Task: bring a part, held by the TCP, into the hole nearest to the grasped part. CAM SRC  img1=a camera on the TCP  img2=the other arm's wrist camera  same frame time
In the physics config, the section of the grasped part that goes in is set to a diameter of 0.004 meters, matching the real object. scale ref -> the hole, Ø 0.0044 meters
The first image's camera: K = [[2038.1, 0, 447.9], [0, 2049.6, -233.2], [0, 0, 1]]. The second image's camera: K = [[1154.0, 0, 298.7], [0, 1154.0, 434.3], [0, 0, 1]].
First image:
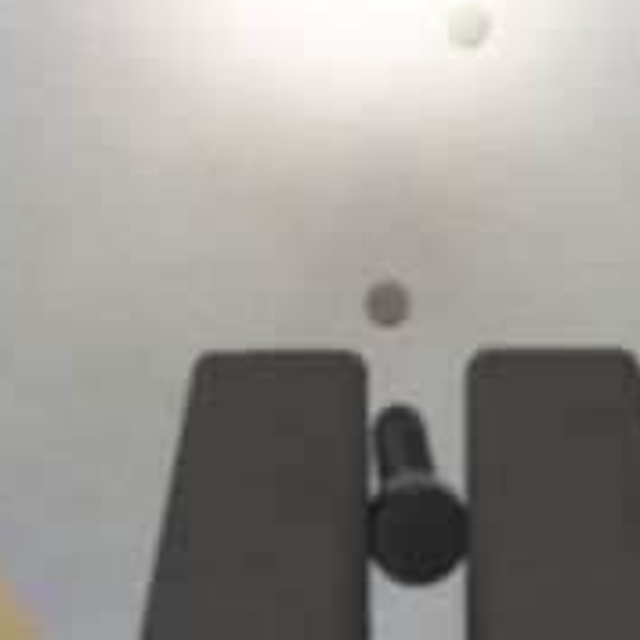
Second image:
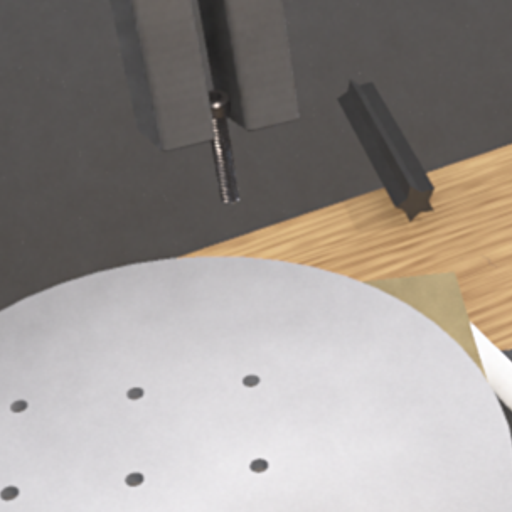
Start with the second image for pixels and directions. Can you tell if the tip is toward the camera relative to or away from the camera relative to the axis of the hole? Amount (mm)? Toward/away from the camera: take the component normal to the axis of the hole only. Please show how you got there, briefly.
Tip at (230, 199), hole at (251, 380)
Gap along the axis ≈ 53.5 mm
Pushed straight in, it lands at (253, 386)
Its miss has a component of 5.7 px toward the camera
Scale that way ≈ 2.83 px/mm
Offset = 5.7 / 2.83 = 2.0 mm
=> 2.0 mm toward

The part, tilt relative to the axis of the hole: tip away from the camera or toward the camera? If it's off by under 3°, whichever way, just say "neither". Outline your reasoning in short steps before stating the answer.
If it were straight, the part would be seen about 56° from end-on
It's seen about 56° from end-on
Its tail end leans 56 - 56 = 0°
=> neither

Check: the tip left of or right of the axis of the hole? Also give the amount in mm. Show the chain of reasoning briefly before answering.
Tip at (230, 199), hole at (251, 380)
Gap along the axis ≈ 53.5 mm
Pushed straight in, it lands at (253, 386)
Its miss has a component of 1.7 px right
Scale that way ≈ 4.15 px/mm
Offset = 1.7 / 4.15 = 0.4 mm
=> 0.4 mm right

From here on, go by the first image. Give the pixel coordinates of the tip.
(397, 430)

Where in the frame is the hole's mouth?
(387, 304)

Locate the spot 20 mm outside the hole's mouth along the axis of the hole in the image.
(390, 351)

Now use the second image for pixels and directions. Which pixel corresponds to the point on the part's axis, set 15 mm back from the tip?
(219, 135)

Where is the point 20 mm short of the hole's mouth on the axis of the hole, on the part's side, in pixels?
(243, 317)

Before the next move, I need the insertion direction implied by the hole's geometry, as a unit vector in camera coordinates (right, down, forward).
[0.06, 0.69, 0.72]

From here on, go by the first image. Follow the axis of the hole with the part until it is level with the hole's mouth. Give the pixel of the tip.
(388, 282)
